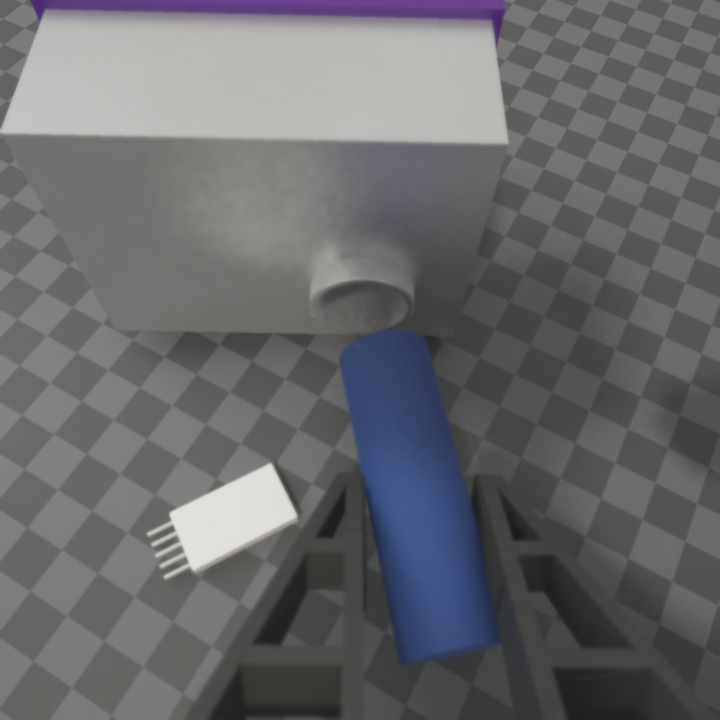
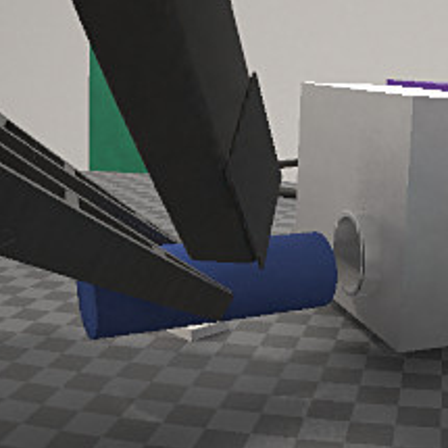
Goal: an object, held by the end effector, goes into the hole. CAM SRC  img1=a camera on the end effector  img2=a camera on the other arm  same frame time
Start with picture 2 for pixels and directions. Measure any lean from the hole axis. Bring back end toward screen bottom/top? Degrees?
Toward screen top, 3°

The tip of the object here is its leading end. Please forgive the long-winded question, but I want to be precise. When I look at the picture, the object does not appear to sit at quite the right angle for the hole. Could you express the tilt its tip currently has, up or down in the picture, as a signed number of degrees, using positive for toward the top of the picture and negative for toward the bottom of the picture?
+3°

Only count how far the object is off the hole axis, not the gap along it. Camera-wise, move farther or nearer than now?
Farther

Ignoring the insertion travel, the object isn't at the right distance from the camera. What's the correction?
Move it farther from the camera.

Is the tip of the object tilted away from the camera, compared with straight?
Yes

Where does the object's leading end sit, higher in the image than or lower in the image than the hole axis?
lower

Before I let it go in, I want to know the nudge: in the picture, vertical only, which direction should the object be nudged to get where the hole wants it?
Up
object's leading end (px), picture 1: (383, 354)
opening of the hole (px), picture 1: (362, 309)
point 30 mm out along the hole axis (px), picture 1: (361, 438)
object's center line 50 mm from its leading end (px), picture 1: (440, 596)
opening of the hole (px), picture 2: (346, 253)
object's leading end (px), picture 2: (317, 269)
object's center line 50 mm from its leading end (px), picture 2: (126, 291)
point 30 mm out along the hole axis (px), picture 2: (235, 260)
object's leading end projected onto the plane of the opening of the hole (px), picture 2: (353, 266)
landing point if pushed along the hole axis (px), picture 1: (382, 315)
